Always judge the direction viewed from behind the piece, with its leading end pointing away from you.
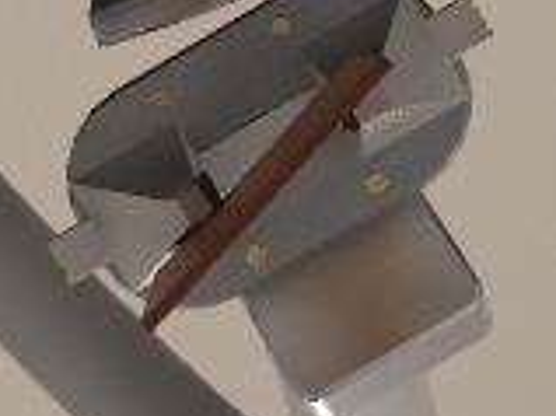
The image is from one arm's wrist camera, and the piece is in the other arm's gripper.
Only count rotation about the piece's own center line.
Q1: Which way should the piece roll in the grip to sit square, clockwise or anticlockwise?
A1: anticlockwise
